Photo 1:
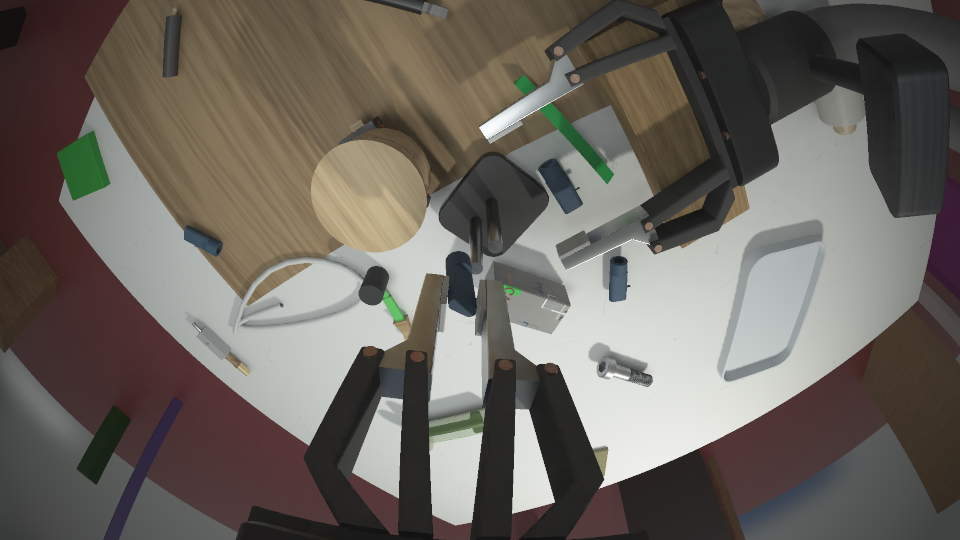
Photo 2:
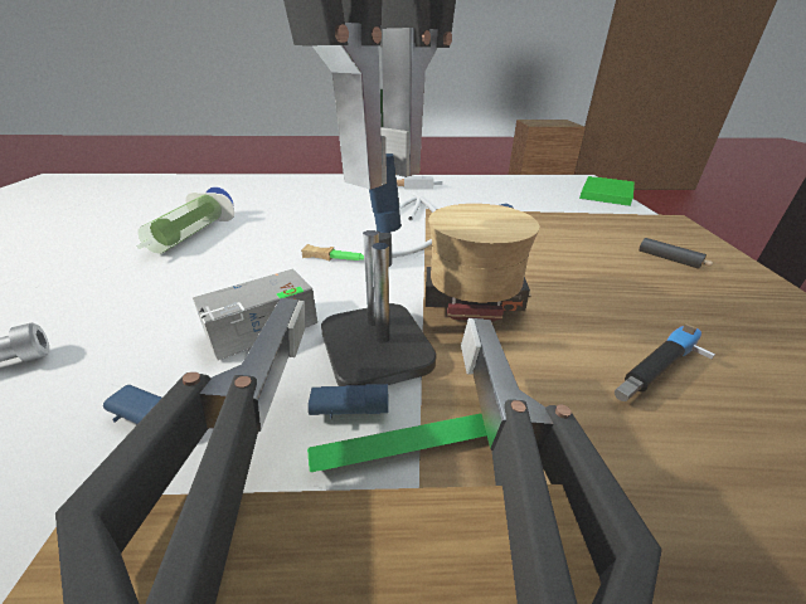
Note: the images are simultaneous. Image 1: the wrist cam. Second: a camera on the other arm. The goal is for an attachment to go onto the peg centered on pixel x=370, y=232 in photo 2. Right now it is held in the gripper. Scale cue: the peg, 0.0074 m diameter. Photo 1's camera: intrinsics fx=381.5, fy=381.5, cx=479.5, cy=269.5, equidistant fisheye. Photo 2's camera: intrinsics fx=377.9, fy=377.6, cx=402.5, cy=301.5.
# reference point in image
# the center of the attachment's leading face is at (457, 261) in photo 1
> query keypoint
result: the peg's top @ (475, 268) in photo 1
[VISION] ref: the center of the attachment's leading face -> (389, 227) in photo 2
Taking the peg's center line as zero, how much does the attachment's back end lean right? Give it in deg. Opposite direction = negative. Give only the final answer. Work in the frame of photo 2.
-7
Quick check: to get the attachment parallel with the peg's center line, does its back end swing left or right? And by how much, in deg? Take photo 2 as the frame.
7 degrees right
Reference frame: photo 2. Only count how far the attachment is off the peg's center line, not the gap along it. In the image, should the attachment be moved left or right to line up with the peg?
Left
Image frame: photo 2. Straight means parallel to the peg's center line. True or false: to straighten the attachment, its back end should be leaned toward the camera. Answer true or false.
false
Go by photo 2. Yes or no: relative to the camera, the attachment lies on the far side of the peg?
Yes
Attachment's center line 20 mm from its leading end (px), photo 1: (460, 287)
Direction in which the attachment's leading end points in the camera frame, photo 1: [-0.11, -0.61, 0.79]
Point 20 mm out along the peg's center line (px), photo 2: (368, 191)
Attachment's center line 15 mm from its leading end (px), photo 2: (384, 197)
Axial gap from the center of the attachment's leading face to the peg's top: 0.9 mm
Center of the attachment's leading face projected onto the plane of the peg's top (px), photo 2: (389, 229)
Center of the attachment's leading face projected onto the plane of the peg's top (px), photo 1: (458, 260)
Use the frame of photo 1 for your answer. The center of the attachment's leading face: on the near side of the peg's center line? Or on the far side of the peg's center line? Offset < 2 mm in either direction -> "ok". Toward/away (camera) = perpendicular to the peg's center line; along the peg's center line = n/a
Near side
